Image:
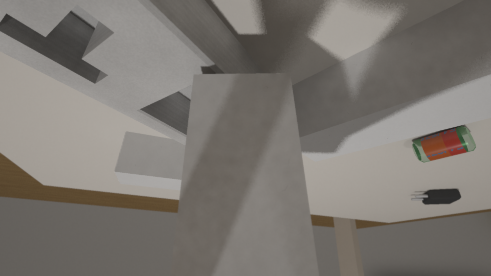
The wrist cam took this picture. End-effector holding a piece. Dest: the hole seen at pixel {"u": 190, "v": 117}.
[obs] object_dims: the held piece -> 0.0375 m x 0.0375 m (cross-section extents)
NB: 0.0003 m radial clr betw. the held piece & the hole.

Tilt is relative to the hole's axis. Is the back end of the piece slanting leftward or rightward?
It slants rightward.
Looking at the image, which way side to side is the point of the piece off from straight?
Left
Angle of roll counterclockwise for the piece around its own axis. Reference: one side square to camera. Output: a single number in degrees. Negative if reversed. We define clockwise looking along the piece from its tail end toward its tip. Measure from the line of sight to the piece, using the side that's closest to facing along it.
0
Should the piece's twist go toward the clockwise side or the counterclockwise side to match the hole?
counterclockwise
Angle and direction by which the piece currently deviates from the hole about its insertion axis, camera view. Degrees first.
33° clockwise
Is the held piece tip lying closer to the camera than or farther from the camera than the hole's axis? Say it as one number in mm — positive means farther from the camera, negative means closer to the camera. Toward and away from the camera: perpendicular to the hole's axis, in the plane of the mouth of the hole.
-27.2
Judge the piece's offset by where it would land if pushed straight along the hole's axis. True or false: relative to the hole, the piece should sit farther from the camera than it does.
True
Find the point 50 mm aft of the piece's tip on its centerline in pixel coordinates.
[244, 213]
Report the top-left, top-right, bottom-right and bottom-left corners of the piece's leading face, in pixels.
[196, 74], [287, 73], [277, 122], [208, 123]
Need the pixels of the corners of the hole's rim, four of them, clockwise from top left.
[139, 110], [191, 86], [239, 123], [190, 138]
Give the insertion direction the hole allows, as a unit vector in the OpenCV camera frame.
[0.03, -0.89, 0.45]
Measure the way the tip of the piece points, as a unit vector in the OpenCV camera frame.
[-0.02, -0.88, 0.48]
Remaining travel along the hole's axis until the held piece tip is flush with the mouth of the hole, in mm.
4.7 mm
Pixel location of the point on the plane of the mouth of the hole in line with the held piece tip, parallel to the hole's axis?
[242, 93]
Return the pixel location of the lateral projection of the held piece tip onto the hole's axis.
[189, 124]
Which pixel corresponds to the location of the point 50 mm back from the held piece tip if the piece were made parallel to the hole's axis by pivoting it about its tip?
[237, 214]
